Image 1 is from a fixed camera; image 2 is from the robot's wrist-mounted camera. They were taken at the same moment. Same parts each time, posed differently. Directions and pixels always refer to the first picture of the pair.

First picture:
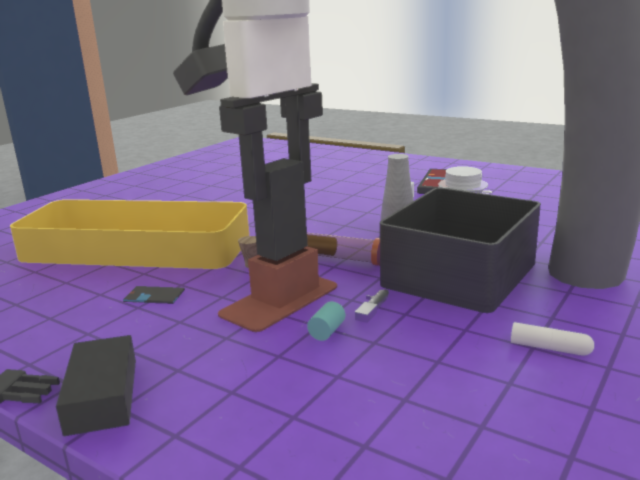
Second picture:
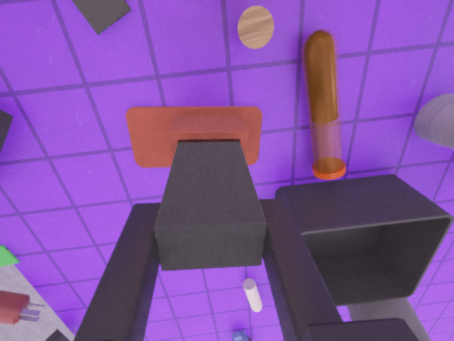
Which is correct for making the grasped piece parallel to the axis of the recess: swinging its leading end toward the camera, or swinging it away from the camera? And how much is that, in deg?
0 degrees

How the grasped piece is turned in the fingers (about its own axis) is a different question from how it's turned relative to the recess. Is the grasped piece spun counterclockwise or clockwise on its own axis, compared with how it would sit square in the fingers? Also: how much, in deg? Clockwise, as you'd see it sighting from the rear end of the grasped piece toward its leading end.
0 degrees

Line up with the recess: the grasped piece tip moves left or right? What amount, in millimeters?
0.0 mm
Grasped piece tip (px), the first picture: (282, 250)

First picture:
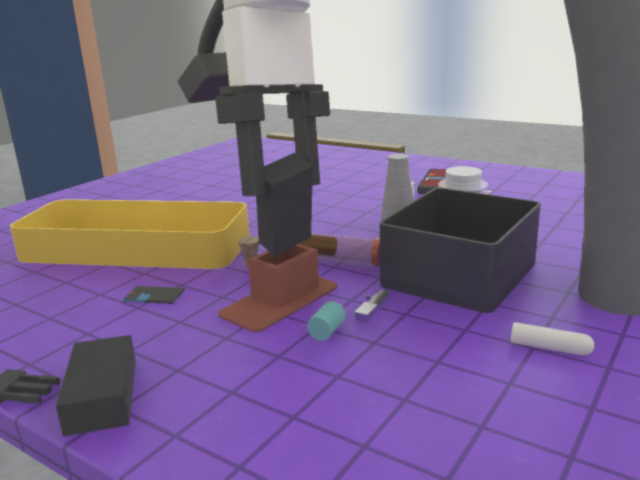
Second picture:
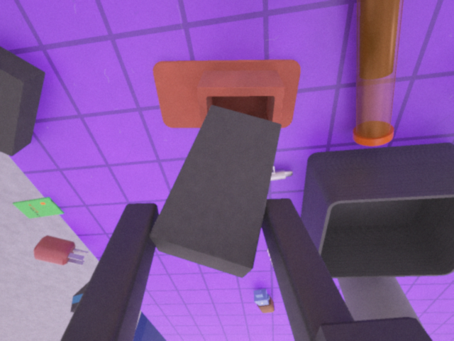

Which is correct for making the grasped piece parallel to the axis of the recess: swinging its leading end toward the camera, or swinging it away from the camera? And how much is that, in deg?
Toward, 22 degrees

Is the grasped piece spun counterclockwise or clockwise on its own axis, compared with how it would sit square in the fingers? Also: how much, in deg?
Clockwise, 3 degrees

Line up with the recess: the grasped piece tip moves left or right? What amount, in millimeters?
Left, 2.7 mm
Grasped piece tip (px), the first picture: (285, 239)

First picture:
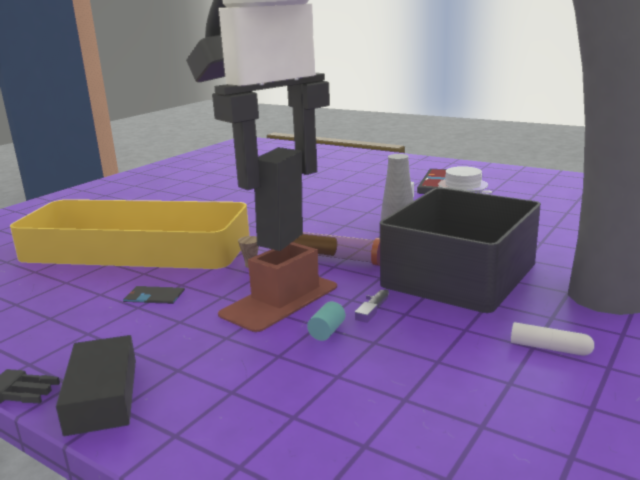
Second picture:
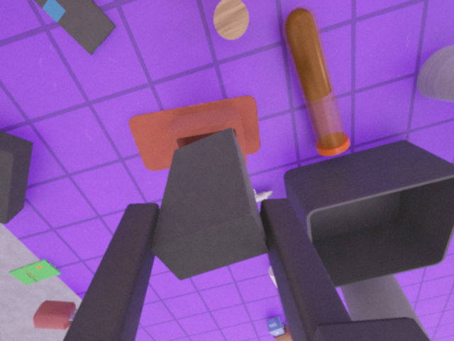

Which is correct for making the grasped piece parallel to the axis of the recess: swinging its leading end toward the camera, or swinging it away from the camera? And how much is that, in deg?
Toward, 3 degrees

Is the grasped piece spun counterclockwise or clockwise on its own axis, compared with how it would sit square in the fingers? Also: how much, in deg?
Counterclockwise, 23 degrees

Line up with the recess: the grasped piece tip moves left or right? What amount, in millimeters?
Right, 1.5 mm
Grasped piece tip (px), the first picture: (280, 239)

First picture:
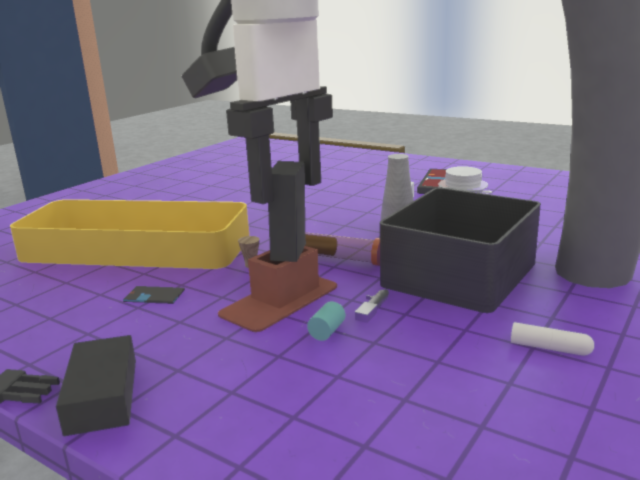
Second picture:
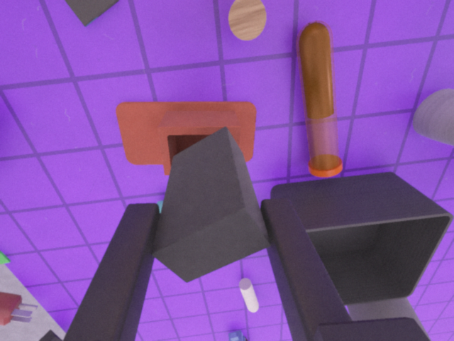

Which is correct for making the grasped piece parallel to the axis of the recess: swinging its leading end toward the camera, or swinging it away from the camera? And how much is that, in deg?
Toward, 1 degree

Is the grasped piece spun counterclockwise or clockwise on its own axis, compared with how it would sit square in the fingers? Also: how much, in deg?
Counterclockwise, 31 degrees

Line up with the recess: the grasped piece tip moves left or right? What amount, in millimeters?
Left, 4.9 mm
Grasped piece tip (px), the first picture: (288, 252)

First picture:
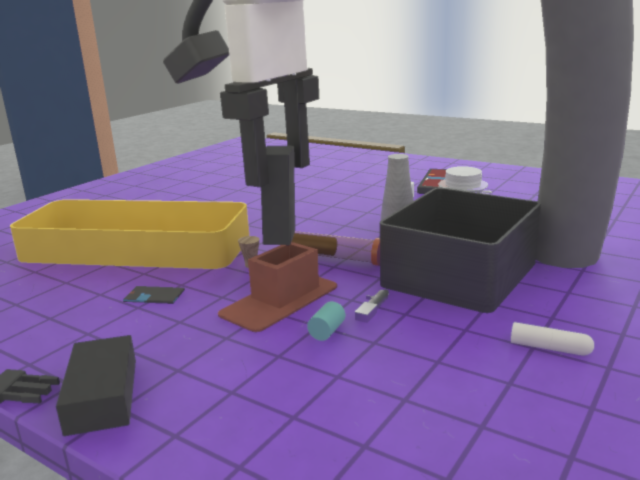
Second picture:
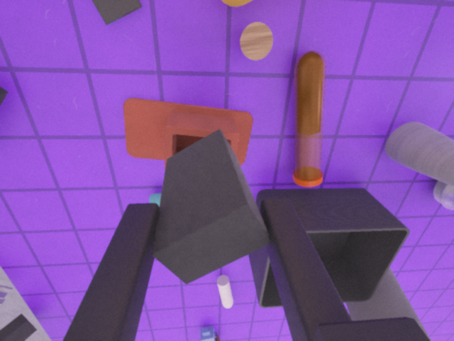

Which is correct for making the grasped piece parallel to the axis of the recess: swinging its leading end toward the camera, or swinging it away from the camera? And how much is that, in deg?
Away, 2 degrees

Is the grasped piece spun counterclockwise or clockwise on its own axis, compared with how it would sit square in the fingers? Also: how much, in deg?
Counterclockwise, 29 degrees

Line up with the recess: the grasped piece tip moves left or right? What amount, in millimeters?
Right, 2.1 mm
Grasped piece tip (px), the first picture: (279, 237)

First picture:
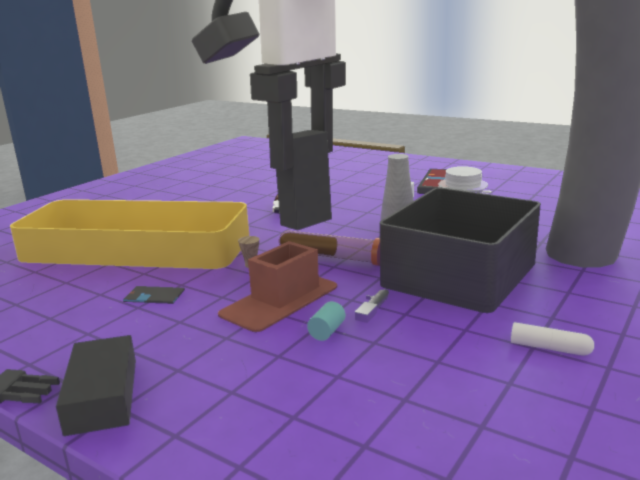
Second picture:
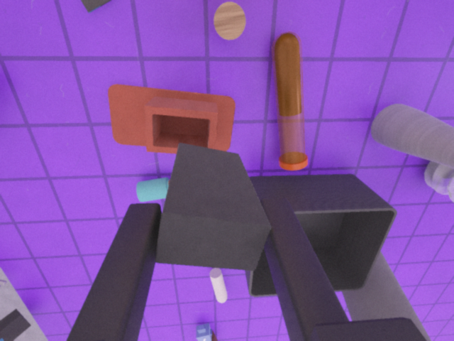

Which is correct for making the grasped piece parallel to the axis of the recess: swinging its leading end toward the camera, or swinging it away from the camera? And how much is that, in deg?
Away, 3 degrees

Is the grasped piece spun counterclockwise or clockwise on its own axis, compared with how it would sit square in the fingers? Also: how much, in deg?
Clockwise, 13 degrees

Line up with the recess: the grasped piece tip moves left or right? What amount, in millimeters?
Left, 22.5 mm
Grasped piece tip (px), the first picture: (306, 222)
